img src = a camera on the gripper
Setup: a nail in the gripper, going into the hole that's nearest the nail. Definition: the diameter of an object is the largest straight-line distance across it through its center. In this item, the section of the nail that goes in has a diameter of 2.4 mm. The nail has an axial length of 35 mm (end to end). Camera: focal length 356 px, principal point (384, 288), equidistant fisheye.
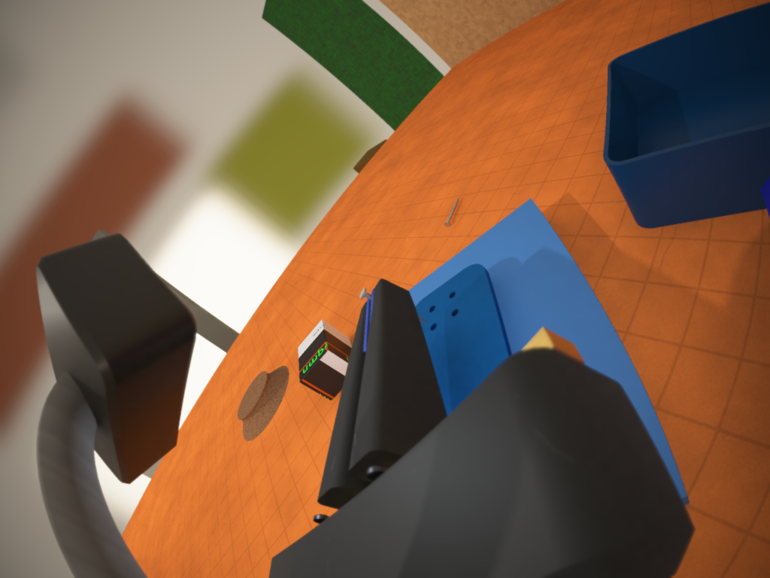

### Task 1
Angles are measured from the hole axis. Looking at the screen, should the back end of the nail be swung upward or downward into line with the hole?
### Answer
upward
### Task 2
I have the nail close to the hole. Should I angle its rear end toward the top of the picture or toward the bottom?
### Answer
Top
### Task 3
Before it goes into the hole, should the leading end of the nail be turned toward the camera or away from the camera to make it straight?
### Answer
away
